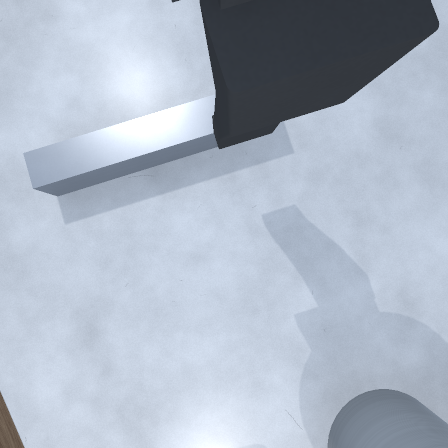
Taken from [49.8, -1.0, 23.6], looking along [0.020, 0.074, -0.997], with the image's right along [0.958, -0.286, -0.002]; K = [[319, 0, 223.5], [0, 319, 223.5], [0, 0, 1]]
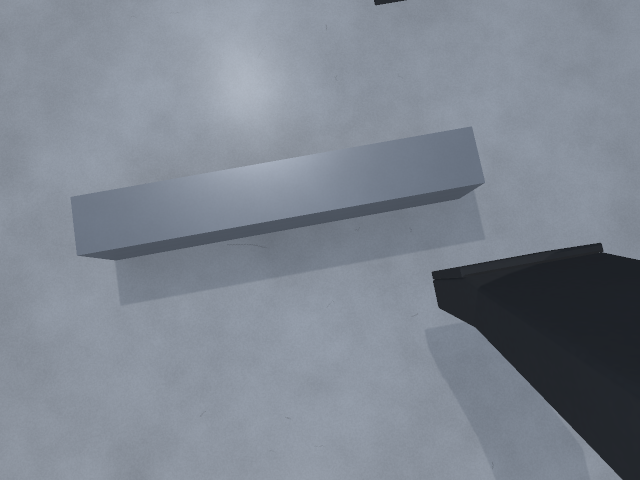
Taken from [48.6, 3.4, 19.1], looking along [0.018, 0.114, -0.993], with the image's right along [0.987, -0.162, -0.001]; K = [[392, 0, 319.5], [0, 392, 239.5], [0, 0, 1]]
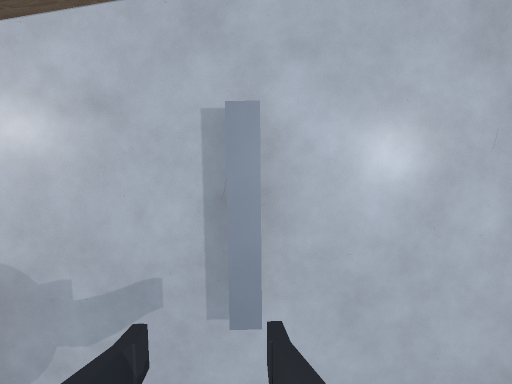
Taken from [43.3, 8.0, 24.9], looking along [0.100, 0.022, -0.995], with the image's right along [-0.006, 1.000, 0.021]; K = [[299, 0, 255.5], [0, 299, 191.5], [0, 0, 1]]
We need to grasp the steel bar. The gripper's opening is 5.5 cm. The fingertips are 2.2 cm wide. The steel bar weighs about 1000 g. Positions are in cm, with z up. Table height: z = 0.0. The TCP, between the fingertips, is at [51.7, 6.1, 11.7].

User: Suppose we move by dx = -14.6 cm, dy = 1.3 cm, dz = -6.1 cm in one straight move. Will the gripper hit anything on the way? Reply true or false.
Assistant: false

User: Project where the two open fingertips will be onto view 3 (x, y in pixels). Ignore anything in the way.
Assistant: [195, 63] and [283, 63]

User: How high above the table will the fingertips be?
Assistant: 5.6 cm
